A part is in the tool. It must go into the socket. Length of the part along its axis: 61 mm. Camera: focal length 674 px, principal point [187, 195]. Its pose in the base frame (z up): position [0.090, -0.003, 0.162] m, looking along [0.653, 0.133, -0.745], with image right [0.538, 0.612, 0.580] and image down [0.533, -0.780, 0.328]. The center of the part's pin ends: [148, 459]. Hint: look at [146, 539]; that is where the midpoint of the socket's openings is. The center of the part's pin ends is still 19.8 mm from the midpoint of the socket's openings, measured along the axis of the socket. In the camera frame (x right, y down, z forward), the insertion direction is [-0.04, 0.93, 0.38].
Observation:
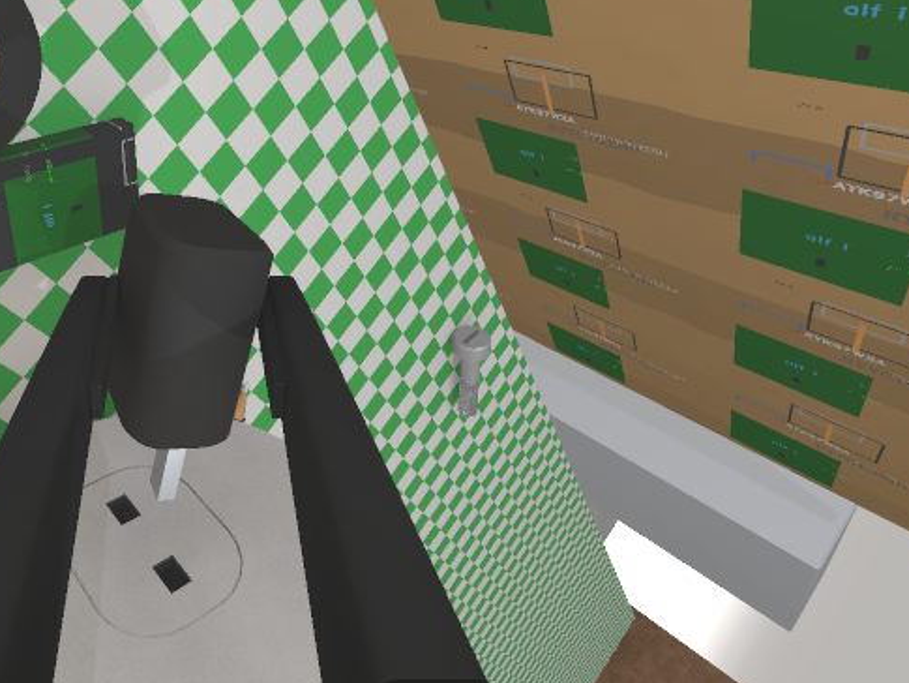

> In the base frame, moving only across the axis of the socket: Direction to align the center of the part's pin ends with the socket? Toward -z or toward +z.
+z
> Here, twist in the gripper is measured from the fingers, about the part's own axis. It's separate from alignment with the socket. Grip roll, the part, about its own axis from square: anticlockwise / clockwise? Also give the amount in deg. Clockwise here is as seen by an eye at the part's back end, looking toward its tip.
anticlockwise, 19°
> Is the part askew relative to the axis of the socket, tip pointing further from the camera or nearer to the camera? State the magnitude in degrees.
nearer, 6°
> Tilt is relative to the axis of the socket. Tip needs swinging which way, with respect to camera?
Away from the camera.
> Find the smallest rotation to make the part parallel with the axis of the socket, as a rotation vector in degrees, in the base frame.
[0, 0, 11]
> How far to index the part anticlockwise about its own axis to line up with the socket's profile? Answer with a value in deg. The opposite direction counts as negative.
17
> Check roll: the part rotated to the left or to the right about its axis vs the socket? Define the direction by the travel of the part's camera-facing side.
left
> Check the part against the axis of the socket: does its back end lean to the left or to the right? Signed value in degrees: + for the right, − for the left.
9
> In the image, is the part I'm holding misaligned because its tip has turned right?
No
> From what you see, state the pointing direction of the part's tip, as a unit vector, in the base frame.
[0.57, -0.82, 0.00]
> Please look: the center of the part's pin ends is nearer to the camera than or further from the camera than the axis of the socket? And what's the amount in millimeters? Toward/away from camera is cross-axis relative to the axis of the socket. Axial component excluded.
further, 5.5 mm
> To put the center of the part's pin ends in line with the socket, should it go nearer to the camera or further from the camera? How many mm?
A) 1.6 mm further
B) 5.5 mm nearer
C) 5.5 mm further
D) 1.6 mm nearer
B
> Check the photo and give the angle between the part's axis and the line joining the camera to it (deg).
53°
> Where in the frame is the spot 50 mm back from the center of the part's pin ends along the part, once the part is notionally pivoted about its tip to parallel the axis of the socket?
[152, 275]
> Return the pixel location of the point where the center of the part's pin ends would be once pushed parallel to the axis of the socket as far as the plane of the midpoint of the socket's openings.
[147, 521]
